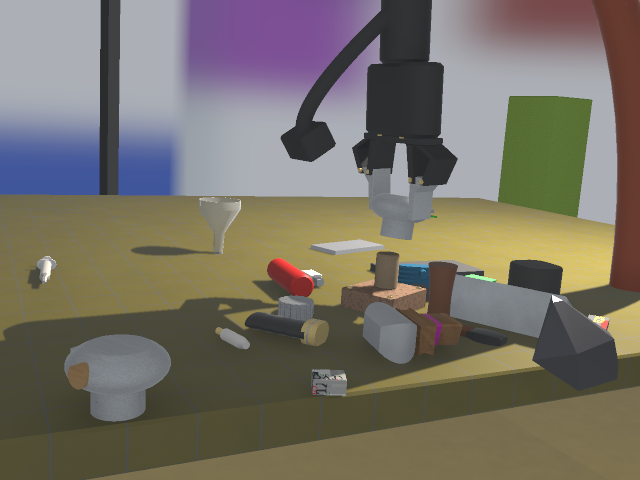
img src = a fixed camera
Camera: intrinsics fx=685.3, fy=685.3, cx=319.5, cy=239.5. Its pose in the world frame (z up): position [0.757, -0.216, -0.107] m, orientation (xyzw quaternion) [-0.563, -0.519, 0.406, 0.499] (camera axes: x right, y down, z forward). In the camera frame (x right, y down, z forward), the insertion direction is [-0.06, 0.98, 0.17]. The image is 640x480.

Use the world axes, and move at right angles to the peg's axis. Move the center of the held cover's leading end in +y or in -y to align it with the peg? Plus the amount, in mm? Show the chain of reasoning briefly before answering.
Move right ≈ -5.7 mm, along [0.25, 0.97, 0.00]
Move away from the camera ≈ -3.9 mm, along [-0.97, 0.25, 0.00]
y: -5.7 × 0.97 + -3.9 × 0.25 = -6.5 mm
Final answer: 6.5 mm -y
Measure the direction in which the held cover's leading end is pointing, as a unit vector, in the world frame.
[0.06, -0.10, -0.99]
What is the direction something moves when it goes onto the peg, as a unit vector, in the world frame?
[0.00, 0.00, -1.00]
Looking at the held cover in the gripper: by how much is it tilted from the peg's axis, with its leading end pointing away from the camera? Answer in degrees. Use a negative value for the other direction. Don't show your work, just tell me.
-5
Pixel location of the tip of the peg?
(388,253)
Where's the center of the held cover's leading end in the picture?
(395,237)
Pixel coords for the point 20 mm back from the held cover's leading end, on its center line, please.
(399,216)
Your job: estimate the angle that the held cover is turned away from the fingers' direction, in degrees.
10
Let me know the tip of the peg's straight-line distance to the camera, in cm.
65.0 cm
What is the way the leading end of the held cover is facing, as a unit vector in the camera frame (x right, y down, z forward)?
[-0.15, 0.98, 0.10]
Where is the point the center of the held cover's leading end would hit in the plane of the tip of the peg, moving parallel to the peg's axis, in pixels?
(394,253)
